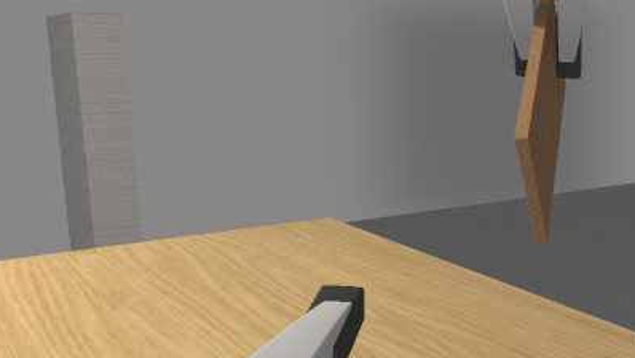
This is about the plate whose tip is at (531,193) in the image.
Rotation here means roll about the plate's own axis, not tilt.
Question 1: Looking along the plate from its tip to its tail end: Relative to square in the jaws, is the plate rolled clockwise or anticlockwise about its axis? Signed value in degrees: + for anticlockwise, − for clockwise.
6
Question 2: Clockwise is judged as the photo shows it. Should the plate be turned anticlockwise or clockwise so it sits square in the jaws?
clockwise
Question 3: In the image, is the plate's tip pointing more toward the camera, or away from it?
toward
